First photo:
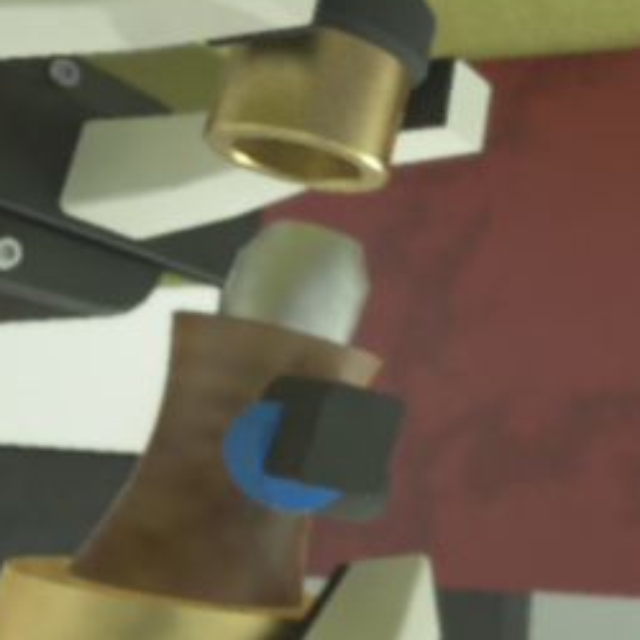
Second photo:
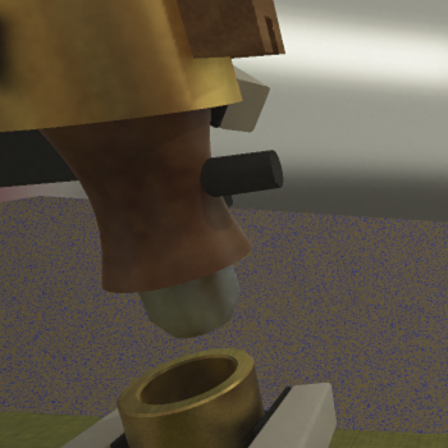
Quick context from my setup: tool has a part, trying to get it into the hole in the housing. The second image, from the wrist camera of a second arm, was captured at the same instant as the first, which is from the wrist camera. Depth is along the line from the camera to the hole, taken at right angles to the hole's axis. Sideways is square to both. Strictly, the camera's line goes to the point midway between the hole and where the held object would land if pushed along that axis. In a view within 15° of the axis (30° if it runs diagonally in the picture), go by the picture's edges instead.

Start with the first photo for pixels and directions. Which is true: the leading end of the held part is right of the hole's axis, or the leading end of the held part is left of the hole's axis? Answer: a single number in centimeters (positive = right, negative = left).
0.43
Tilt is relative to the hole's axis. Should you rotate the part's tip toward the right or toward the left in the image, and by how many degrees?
Toward the left, 5°
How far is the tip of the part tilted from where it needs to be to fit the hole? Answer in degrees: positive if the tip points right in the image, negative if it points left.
+5°
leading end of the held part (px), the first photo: (318, 235)
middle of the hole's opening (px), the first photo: (297, 162)
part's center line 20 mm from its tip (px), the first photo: (257, 402)
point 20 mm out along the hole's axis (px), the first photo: (252, 323)
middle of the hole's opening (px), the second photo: (189, 377)
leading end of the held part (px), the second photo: (203, 323)
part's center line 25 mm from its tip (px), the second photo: (159, 197)
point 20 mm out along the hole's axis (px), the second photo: (164, 276)
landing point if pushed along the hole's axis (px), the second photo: (212, 364)
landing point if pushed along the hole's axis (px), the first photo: (335, 167)
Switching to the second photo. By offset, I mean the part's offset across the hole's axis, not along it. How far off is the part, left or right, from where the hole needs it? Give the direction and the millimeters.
3.9 mm right
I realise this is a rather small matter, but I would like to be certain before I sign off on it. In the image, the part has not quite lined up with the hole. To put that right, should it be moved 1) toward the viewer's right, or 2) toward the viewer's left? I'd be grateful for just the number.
2
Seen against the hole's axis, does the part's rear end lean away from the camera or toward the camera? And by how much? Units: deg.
toward, 2 degrees
